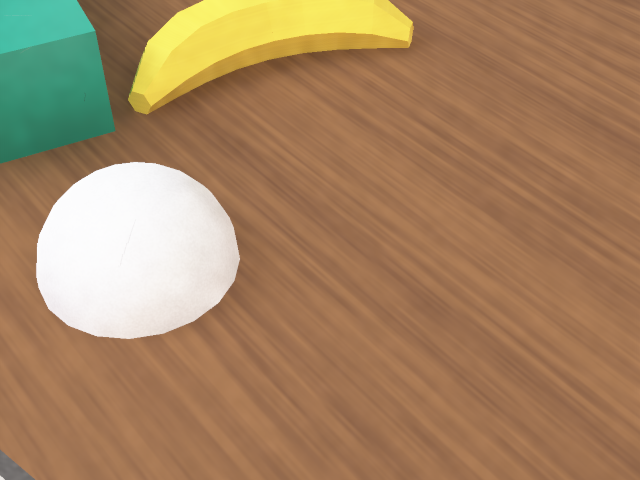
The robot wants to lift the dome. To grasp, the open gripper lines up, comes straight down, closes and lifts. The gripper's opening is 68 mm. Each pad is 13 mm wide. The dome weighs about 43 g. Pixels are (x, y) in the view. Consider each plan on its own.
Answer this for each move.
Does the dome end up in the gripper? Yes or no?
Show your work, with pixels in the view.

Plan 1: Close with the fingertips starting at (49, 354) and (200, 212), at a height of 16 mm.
Way in: a finger hits the dome at (183, 181).
Answer: No

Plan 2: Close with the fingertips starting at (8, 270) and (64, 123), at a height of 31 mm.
Way in: clear.
Between the pads: nothing. They close 5 mm short of it.
Answer: No
